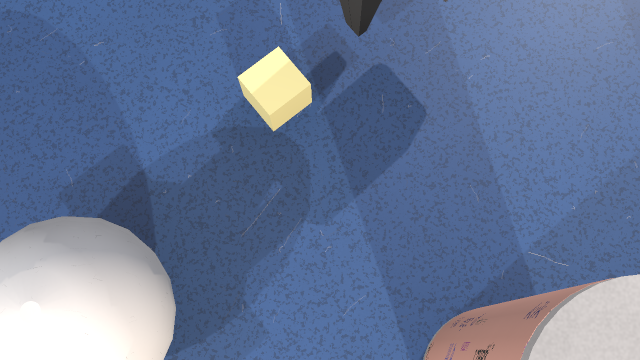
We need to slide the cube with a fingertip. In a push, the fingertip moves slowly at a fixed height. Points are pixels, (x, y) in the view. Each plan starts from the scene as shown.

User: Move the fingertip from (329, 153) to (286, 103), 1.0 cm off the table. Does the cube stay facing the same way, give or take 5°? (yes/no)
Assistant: yes

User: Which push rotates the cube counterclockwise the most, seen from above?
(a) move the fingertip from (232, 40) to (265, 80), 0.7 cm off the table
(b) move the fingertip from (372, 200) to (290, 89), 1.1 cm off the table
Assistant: (b)

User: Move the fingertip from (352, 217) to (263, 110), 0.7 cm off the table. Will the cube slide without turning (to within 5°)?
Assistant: No.

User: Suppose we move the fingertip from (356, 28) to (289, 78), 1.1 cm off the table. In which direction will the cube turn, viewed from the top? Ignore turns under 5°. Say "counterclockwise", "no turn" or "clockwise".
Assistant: no turn

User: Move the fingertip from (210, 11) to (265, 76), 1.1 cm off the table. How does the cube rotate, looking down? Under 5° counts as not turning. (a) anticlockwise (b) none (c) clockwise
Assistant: b
